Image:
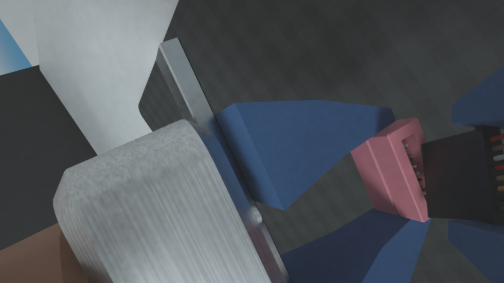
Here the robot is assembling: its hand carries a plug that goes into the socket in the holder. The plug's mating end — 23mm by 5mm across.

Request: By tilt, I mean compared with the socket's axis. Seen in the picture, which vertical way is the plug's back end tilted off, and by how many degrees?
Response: Up, 9°

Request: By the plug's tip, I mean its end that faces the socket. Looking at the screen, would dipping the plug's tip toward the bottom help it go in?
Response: No

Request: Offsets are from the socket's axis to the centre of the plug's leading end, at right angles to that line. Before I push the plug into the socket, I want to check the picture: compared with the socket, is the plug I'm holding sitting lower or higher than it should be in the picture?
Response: lower

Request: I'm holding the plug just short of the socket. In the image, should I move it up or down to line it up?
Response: up

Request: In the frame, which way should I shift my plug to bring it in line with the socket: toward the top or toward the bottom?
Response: top

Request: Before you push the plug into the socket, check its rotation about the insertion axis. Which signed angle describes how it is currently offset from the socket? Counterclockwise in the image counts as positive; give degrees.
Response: -30°

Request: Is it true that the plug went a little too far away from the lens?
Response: Yes

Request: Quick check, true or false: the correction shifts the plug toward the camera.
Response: True

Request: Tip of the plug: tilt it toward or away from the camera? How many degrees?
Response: Toward, 7°
